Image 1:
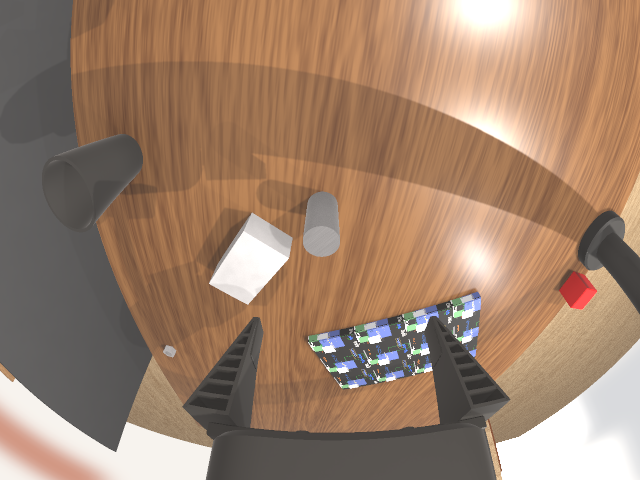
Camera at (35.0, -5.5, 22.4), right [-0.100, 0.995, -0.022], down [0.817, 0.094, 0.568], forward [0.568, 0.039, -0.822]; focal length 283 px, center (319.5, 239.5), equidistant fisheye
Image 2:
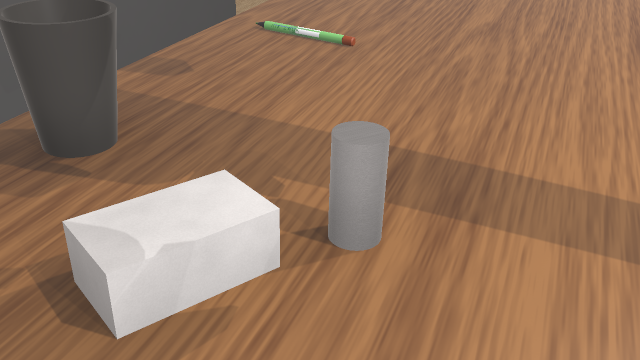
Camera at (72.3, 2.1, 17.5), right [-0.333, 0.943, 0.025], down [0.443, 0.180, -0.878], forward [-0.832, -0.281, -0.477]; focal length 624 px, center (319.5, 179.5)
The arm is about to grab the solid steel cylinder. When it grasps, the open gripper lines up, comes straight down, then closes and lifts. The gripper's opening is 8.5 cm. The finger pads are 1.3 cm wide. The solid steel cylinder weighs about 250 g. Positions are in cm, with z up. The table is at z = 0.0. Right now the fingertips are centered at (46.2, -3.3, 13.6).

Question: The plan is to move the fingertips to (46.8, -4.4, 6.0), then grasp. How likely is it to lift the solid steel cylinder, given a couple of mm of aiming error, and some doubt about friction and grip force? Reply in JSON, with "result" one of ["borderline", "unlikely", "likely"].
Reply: {"result": "unlikely"}

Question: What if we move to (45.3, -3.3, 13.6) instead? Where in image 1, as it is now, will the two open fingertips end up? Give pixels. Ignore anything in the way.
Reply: (261, 314) and (432, 313)

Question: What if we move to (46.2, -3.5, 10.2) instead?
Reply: (267, 279) and (408, 279)
